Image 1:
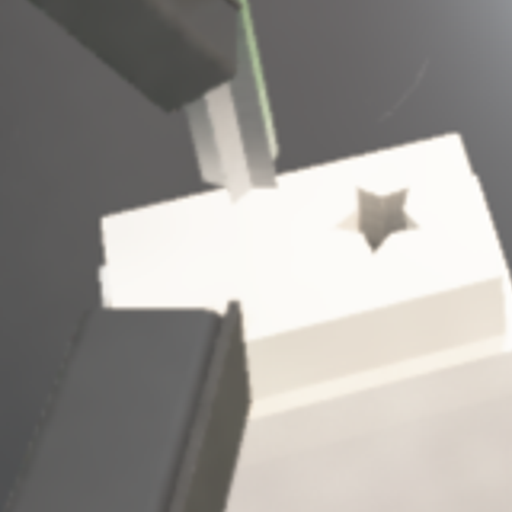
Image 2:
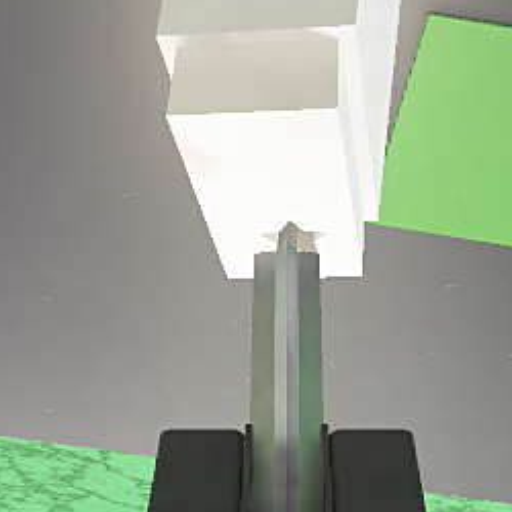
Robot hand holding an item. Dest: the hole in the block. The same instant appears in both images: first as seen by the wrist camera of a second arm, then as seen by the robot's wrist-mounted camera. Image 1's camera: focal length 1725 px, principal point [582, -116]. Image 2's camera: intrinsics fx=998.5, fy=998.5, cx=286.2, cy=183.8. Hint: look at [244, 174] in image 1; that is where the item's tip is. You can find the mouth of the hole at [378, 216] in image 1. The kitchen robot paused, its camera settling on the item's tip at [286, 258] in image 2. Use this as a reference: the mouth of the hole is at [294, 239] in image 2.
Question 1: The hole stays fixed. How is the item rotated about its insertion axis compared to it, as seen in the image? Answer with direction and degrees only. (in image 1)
clockwise 7.8 degrees
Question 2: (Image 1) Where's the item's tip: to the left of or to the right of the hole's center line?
left
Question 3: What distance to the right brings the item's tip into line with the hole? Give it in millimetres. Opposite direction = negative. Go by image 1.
18.1
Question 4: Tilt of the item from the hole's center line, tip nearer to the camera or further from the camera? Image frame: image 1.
nearer
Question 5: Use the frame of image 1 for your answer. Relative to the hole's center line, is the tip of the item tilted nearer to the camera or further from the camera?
nearer
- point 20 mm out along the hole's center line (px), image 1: [366, 130]
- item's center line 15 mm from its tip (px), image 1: [228, 101]
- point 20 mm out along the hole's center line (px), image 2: [289, 333]
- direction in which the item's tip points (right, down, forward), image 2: [0.00, -0.82, 0.57]
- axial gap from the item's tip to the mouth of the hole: 14.6 mm
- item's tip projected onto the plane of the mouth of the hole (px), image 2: [290, 187]
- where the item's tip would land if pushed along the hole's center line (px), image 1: [258, 236]
